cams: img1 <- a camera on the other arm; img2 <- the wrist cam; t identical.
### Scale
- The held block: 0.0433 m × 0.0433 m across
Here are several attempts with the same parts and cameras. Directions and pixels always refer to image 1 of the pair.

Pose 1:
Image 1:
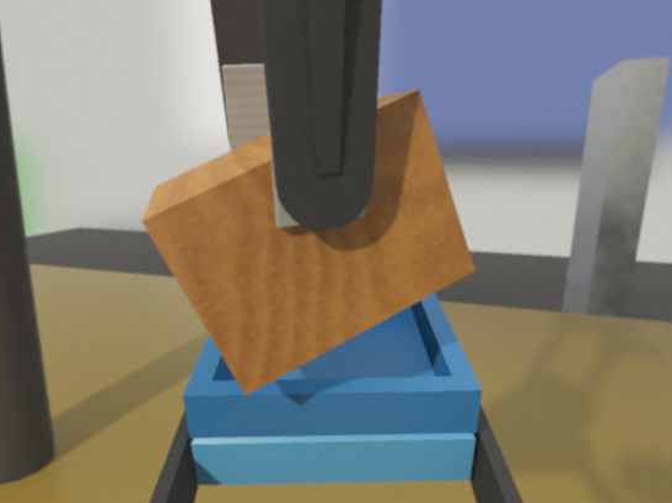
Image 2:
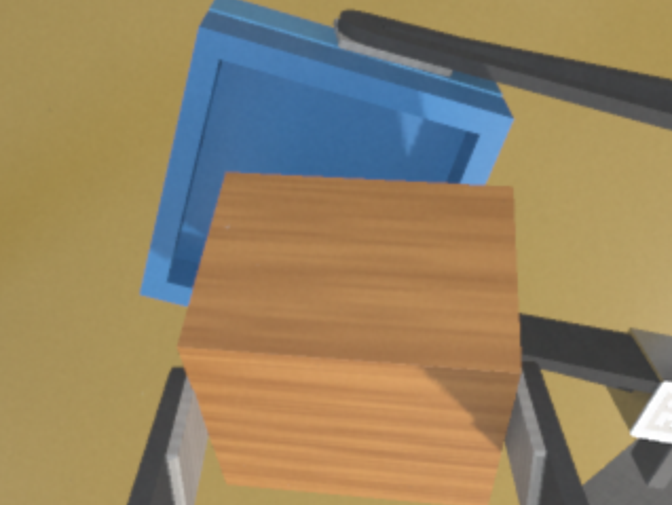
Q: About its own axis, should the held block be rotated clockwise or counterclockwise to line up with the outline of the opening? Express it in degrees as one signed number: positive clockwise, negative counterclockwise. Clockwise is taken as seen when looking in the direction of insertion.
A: 18.0
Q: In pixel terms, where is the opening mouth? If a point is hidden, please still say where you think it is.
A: (330, 319)
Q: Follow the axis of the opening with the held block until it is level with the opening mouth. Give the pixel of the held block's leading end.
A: (328, 342)

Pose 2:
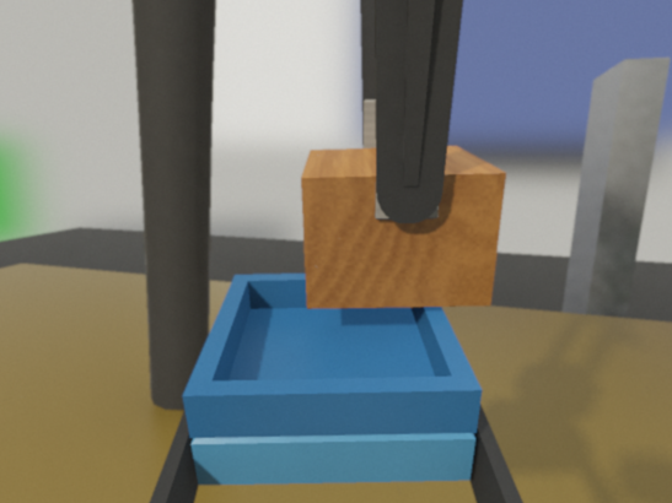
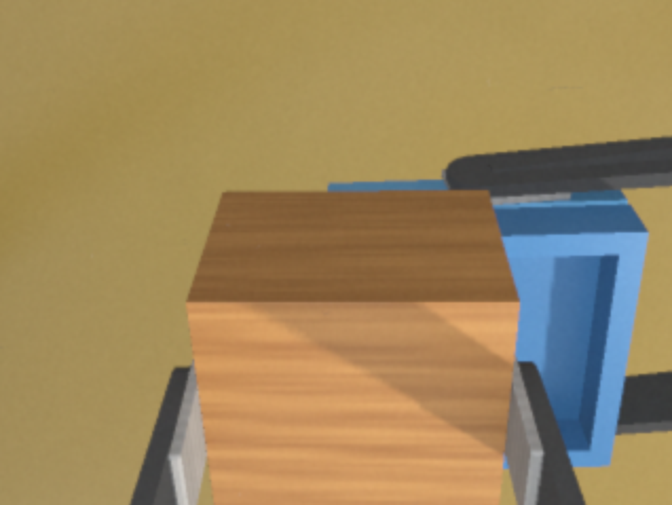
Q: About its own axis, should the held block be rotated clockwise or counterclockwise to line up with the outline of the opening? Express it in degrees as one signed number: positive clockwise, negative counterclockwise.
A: -0.9
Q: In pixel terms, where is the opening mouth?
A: (330, 319)
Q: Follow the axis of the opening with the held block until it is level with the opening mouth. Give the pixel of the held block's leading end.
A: (388, 278)

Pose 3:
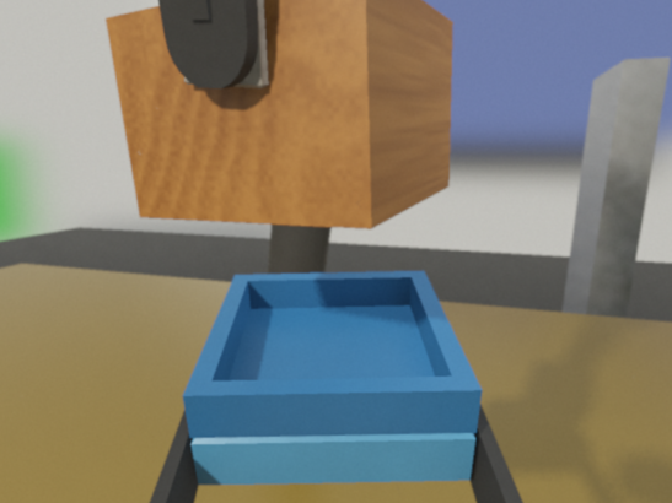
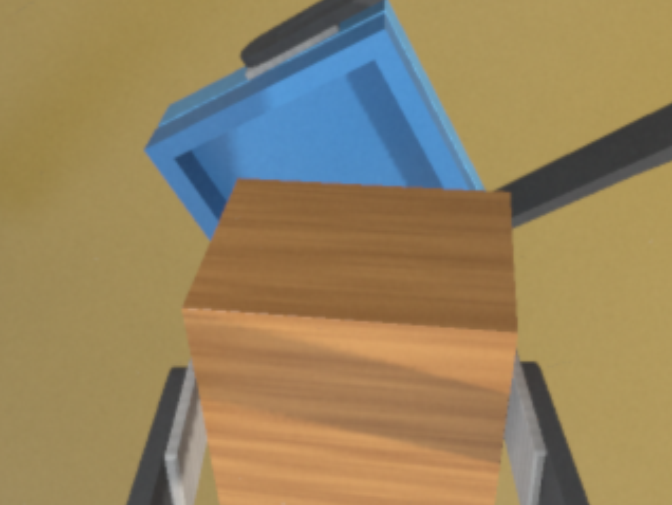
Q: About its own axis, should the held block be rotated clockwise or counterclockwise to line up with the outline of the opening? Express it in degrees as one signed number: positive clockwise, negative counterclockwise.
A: -27.1
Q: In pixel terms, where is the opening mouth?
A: (330, 319)
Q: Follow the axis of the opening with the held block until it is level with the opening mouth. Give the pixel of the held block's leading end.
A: (314, 340)

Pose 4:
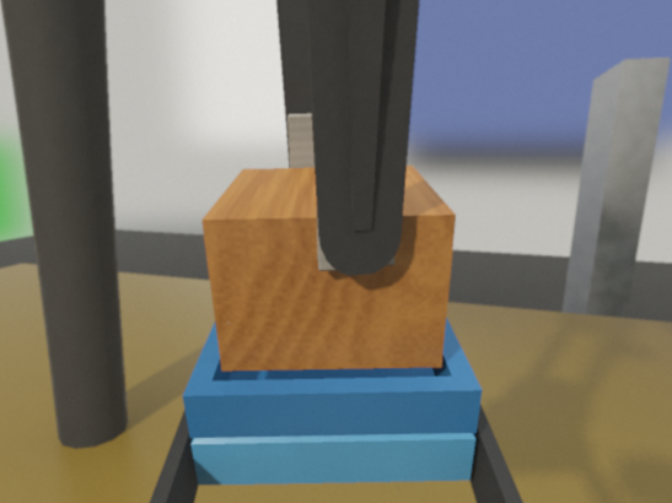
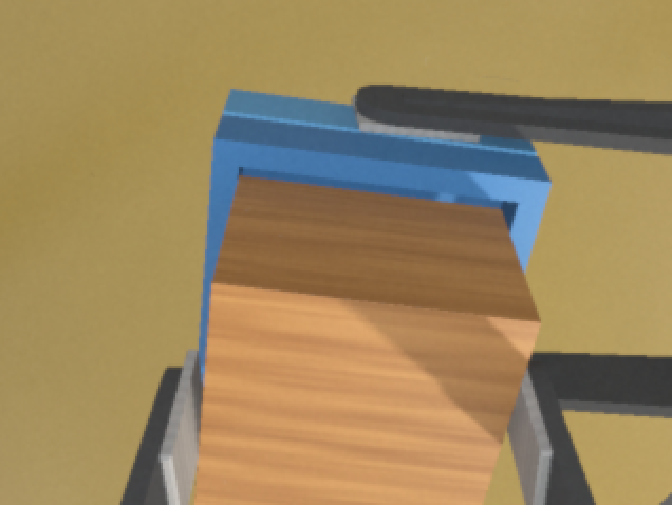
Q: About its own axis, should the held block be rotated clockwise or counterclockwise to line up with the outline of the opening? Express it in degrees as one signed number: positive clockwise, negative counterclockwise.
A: 0.0
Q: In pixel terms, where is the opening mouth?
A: (330, 319)
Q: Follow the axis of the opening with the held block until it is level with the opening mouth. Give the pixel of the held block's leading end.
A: (330, 316)

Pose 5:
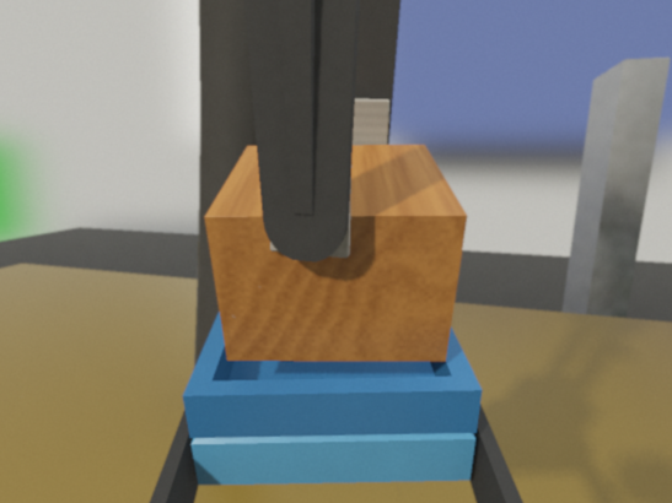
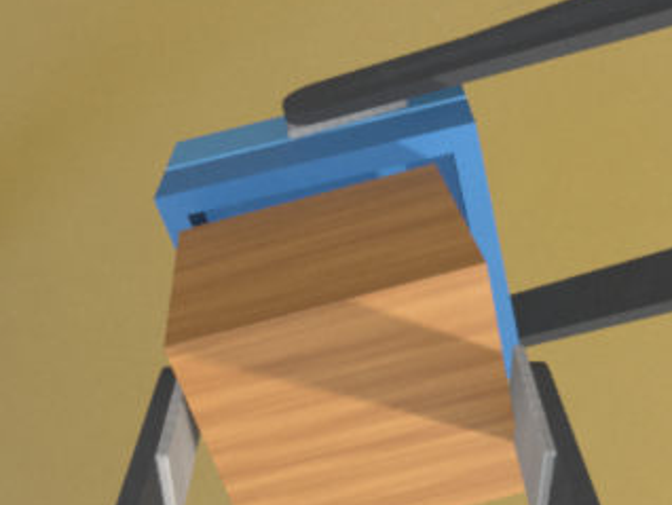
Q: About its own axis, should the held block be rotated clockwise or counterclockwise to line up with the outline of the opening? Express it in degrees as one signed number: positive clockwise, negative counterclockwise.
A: -1.4
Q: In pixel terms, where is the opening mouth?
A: (330, 319)
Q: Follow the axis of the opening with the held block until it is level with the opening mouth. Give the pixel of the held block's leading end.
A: (336, 314)
